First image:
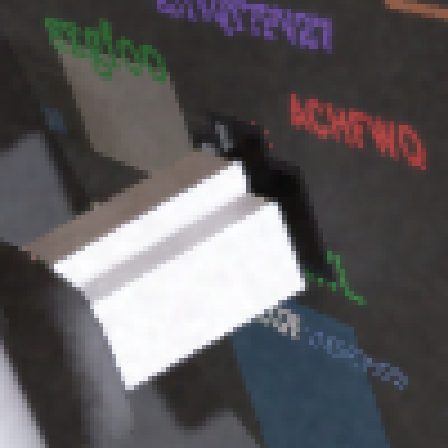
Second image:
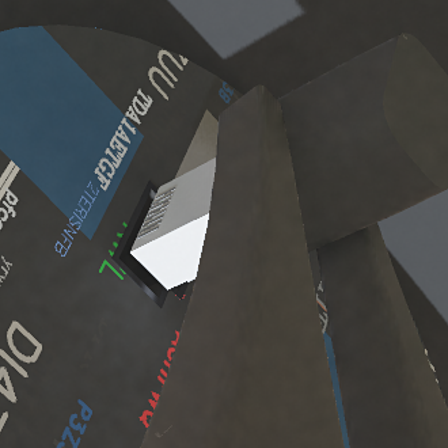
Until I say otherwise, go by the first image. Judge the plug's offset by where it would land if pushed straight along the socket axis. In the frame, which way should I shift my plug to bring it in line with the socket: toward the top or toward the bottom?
top
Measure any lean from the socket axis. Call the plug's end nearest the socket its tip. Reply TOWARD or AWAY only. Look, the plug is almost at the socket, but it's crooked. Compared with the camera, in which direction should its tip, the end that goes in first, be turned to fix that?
AWAY
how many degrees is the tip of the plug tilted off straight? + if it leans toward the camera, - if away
+1.6°
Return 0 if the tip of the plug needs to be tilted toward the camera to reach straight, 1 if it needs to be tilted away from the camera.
1
